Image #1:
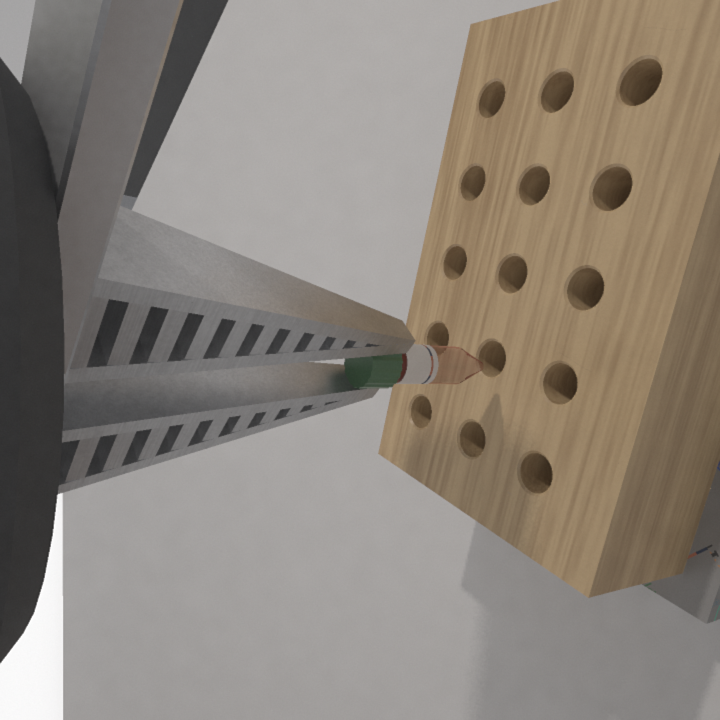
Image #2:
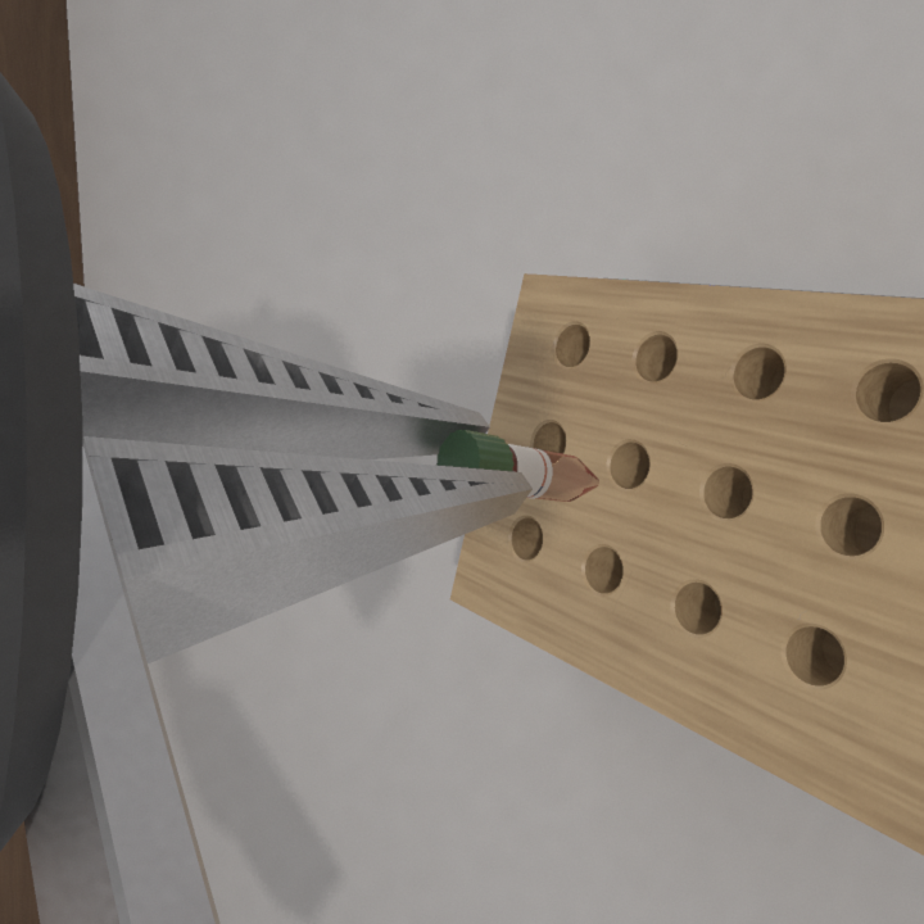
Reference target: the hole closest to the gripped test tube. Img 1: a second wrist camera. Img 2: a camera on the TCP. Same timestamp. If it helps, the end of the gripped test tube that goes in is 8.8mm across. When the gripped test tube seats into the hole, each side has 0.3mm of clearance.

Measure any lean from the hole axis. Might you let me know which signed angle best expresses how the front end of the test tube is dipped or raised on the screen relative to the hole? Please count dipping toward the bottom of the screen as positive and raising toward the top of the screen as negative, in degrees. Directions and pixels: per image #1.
-2°

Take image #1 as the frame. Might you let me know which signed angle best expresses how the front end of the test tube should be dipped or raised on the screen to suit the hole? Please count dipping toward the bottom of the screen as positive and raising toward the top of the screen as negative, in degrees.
+2°

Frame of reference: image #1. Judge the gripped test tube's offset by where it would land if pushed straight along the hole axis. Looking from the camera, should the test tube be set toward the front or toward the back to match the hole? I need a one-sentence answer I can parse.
It should be set toward the back.

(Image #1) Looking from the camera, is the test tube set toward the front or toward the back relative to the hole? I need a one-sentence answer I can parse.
It is set toward the front.

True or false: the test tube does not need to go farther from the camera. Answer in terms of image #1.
False

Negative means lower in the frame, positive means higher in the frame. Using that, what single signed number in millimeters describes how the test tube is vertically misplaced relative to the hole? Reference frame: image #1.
-2.1 mm

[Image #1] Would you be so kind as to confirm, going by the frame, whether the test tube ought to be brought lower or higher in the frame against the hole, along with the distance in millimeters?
Higher, 2.1 mm

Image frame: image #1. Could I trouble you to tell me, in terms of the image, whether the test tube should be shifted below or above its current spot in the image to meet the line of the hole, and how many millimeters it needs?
Above, 2.1 mm
